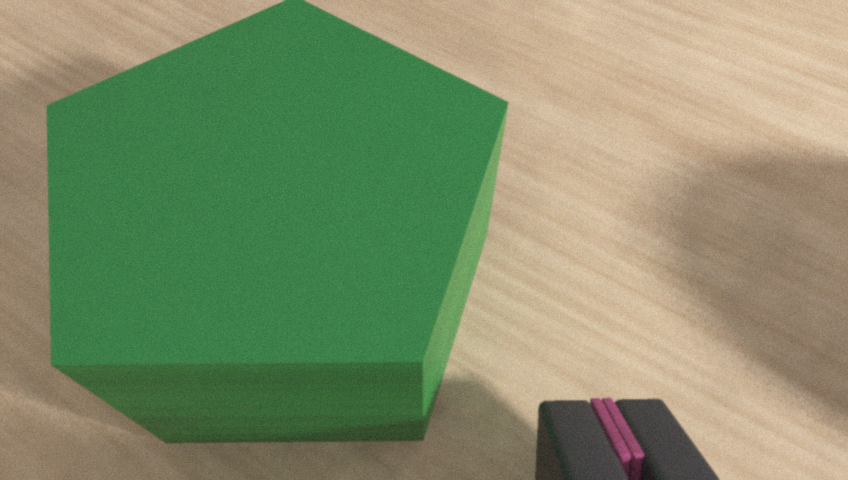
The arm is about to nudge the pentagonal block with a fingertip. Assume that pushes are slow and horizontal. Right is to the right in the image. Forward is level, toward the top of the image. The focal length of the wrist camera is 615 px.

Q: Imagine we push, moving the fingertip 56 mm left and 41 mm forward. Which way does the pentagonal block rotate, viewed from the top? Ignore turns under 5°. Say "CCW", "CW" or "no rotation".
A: no rotation

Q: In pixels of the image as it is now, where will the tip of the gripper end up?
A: [298, 244]

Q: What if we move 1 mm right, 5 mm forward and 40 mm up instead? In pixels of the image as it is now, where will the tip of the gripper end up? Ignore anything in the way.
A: [682, 326]

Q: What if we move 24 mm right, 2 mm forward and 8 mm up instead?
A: [753, 422]

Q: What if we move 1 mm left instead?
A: [589, 446]

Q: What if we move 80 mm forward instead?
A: [547, 105]
